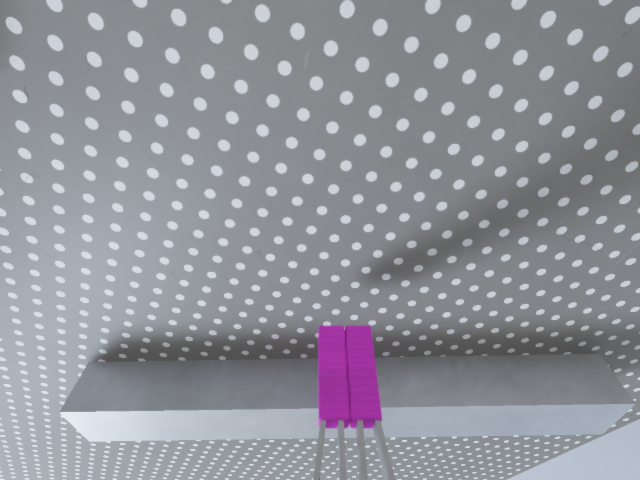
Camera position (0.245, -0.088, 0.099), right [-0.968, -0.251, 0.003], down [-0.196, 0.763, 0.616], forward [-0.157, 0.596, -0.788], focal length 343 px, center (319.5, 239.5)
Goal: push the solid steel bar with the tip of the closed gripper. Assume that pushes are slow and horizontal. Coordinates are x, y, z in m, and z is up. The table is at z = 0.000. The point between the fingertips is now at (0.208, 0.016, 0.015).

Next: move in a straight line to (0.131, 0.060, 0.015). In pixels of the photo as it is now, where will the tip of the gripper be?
(464, 406)

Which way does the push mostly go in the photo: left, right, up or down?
right

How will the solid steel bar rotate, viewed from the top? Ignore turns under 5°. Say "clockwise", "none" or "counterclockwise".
clockwise
